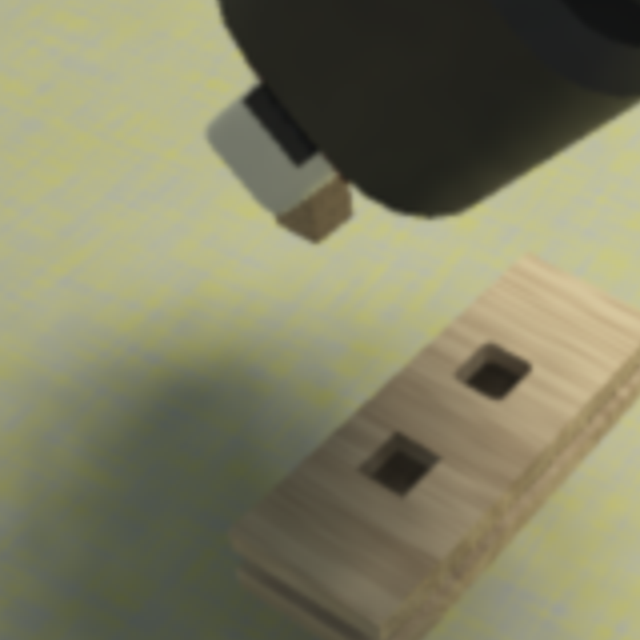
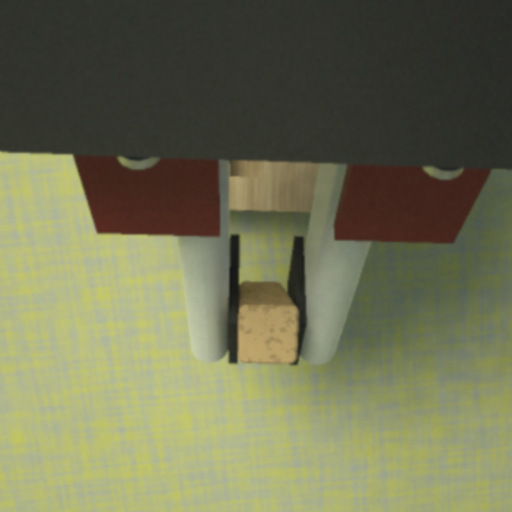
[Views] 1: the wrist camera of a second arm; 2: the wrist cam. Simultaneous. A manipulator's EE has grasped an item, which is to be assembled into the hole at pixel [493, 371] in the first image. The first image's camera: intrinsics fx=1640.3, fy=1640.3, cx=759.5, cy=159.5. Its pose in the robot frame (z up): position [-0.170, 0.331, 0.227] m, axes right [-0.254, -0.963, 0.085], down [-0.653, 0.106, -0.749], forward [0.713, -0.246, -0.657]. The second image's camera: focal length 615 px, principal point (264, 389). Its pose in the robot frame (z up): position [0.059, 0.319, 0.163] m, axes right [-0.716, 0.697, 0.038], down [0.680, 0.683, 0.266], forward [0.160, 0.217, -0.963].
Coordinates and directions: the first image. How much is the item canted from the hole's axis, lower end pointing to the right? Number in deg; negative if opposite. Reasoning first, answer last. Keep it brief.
Lower end at (314, 219)
10 mm back along its center line: (310, 181)
If it were straight, that would be at (310, 181)
The difference has a component of 0.0 px to the right
At about 5.47 px/mm, that's 0.0 / 5.47 = 0.0 mm
Its top leans asin(0.0 / 10) = 0° that way
Final answer: 0
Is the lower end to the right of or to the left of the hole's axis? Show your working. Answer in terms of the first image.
Lower end at (314, 219), hole at (493, 371)
Gap along the axis ≈ 23.8 mm
Pushed straight in, it lands at (325, 304)
Its miss has a component of 161.3 px to the left
Scale that way ≈ 5.12 px/mm
Offset = 161.3 / 5.12 = 31.5 mm
Final answer: Left
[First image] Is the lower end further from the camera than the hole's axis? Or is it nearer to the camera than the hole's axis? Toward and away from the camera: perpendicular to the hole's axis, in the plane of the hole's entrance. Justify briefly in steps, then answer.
Lower end at (314, 219), hole at (493, 371)
Gap along the axis ≈ 23.8 mm
Pushed straight in, it lands at (325, 304)
Its miss has a component of 83.4 px further from the camera
Scale that way ≈ 3.69 px/mm
Offset = 83.4 / 3.69 = 22.6 mm
Final answer: Further
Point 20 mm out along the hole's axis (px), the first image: (490, 301)
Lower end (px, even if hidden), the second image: (260, 303)
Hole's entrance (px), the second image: (242, 154)
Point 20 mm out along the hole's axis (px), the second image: (242, 146)
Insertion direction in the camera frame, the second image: [-0.04, -0.27, 0.96]
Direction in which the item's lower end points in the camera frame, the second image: [-0.04, -0.27, 0.96]
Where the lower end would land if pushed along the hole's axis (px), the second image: (257, 292)
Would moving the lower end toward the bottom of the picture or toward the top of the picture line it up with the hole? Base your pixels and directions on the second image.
Up
